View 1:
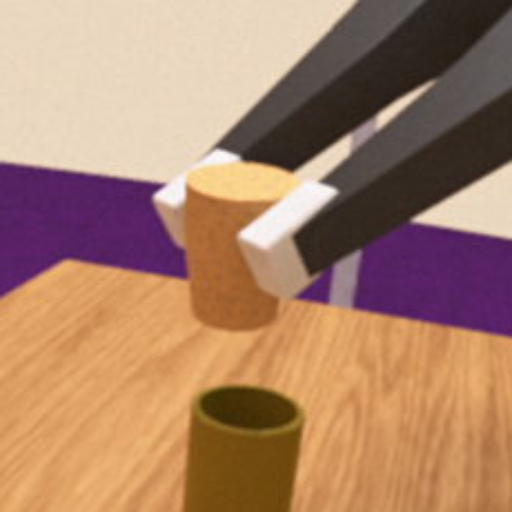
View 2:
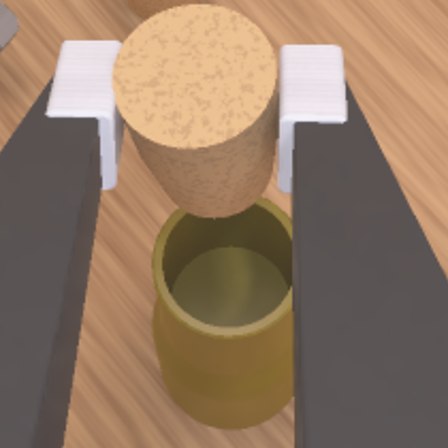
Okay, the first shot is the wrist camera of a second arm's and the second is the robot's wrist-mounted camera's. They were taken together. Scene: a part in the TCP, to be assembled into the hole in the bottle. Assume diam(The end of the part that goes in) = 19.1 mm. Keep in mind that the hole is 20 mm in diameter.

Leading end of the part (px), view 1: (234, 311)
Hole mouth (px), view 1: (248, 407)
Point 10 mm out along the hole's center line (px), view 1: (253, 361)
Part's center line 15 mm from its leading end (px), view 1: (239, 236)
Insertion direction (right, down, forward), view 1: [-0.09, 0.94, 0.33]
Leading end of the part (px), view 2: (216, 165)
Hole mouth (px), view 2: (229, 261)
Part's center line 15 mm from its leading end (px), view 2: (203, 114)
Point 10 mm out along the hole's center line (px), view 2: (228, 242)
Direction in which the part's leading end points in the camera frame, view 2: [0.08, 0.48, 0.87]
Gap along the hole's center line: 22 mm
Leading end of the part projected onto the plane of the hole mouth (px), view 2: (218, 214)
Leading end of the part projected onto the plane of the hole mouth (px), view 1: (223, 417)

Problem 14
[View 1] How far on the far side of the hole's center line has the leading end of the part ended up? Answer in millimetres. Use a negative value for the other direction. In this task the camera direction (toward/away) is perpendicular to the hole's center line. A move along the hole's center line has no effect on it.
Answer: -6

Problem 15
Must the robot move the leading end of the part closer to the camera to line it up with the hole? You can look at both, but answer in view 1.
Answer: No

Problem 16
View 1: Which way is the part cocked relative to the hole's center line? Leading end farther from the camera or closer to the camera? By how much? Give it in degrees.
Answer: 8 deg farther

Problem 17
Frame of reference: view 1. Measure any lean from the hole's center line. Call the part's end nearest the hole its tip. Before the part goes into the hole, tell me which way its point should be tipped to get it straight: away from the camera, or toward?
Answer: Toward

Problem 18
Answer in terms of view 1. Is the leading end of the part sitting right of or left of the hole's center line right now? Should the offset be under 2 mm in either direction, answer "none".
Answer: Left

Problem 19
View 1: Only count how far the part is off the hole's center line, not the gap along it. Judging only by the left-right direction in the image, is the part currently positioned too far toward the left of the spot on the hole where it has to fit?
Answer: Yes
